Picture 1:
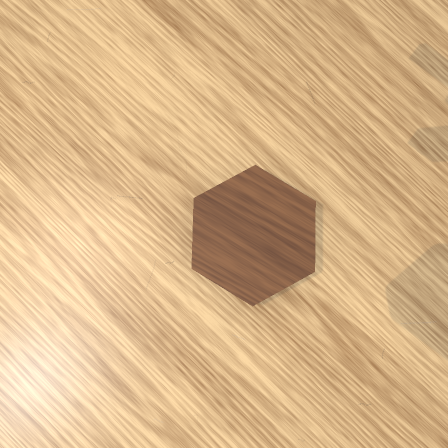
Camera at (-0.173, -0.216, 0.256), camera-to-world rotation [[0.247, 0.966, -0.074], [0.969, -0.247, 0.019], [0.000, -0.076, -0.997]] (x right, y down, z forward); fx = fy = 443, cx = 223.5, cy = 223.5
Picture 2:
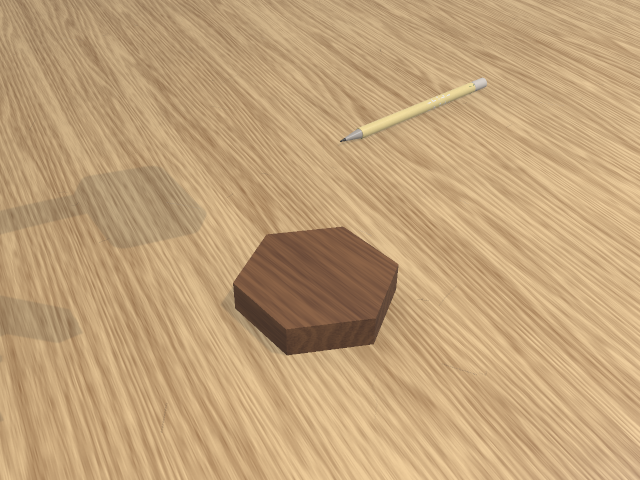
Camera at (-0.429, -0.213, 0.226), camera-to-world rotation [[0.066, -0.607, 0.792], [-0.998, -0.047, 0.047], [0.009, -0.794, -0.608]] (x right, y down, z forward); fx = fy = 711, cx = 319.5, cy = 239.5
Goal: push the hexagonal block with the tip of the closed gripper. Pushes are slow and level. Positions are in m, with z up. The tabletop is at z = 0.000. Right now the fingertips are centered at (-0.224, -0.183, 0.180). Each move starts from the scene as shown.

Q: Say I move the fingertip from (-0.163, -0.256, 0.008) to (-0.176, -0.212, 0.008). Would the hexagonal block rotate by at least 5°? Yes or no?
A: No

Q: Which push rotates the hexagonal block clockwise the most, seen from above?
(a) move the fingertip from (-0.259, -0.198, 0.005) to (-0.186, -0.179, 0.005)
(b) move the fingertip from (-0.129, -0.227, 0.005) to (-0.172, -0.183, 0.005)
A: (a)
